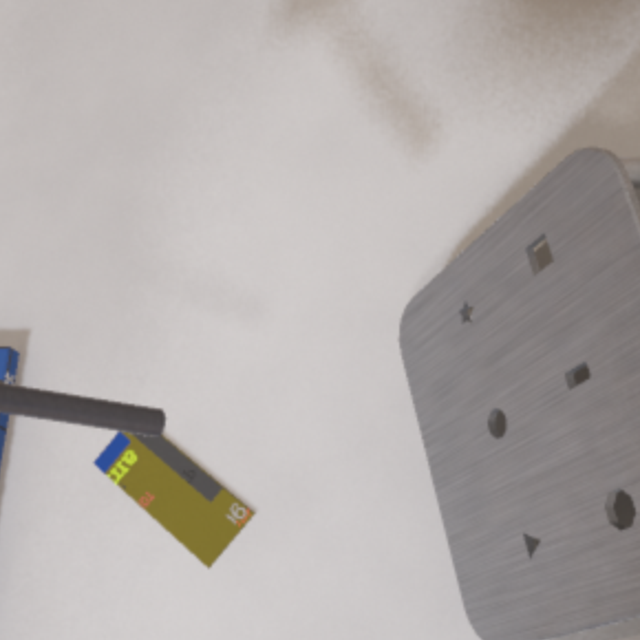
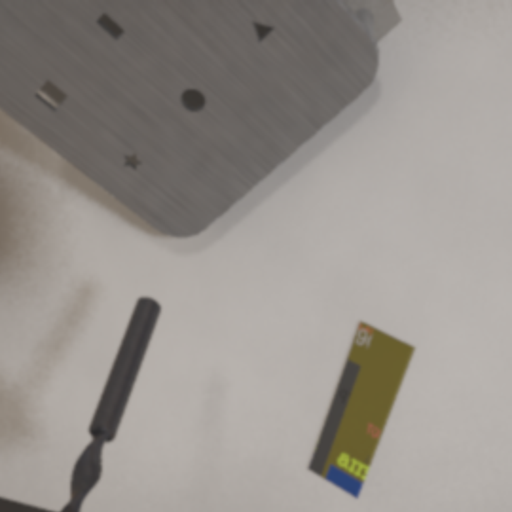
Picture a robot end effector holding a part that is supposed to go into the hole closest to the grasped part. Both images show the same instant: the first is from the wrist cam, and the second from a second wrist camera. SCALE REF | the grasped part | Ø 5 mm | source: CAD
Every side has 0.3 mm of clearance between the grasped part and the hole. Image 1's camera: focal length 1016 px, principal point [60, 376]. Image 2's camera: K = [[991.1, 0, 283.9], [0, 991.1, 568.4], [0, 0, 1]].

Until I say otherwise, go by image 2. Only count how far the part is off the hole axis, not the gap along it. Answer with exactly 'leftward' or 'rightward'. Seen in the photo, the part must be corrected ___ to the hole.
rightward

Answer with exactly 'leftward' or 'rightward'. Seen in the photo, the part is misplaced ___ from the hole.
leftward

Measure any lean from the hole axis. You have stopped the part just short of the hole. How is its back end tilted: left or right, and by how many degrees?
Left, 8°

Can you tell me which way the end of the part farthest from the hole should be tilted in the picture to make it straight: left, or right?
Right

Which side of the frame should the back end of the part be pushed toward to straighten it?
Right

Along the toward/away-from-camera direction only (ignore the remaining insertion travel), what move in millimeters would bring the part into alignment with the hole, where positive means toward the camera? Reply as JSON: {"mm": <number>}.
{"mm": 2}

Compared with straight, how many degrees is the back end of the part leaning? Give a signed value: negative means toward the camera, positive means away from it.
+7°
